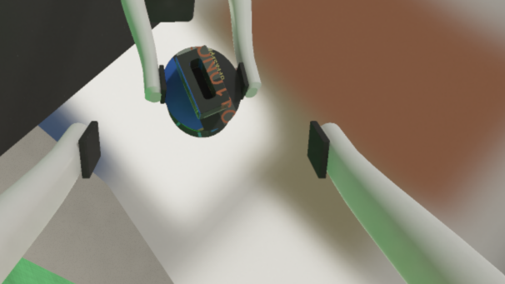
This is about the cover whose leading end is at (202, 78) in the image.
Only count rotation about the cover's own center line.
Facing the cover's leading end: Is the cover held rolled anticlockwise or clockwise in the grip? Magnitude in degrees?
18° anticlockwise

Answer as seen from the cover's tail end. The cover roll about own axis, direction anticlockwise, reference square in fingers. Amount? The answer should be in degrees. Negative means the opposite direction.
-18
